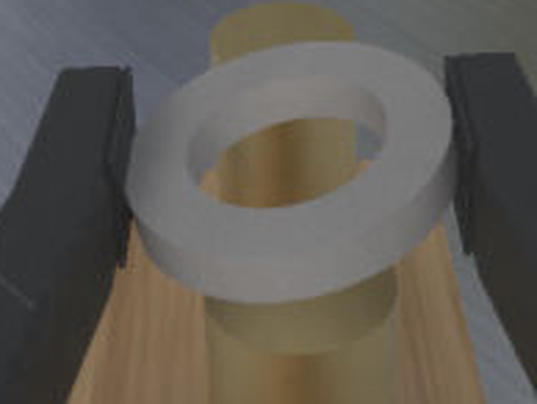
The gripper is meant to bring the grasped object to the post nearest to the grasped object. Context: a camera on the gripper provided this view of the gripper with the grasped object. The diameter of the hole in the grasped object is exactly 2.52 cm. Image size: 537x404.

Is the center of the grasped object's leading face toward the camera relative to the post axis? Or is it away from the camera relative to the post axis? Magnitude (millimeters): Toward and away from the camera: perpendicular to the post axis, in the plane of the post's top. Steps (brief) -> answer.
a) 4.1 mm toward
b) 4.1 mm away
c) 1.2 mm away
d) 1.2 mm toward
Bottom at [296, 180], post at [300, 282]
Gap along the axis ≈ 12.1 mm
Pushed straight on, it lands at [299, 261]
Its miss has a component of 21.8 px away from the camera
Scale that way ≈ 5.38 px/mm
Offset = 21.8 / 5.38 = 4.1 mm
Answer: b
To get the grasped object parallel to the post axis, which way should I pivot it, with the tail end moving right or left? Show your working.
Bottom at [296, 180]
10 mm back along its center line: [280, 114]
If it were straight, that would be at [294, 111]
The difference has a component of 13.6 px left
At about 8.23 px/mm, that's 13.6 / 8.23 = 1.7 mm
Its tail end leans asin(1.7 / 10) = 10° that way, so its bottom points right
Answer: right
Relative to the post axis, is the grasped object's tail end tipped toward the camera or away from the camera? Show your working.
If it were straight, the grasped object would be seen about 54° from end-on
It's seen about 52° from end-on
Its tail end leans 54 - 52 = 2° toward the camera, so its bottom points away from the camera
Answer: toward
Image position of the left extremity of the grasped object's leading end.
[137, 207]
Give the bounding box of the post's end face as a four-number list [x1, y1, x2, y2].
[203, 220, 397, 354]
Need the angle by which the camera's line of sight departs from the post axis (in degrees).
50
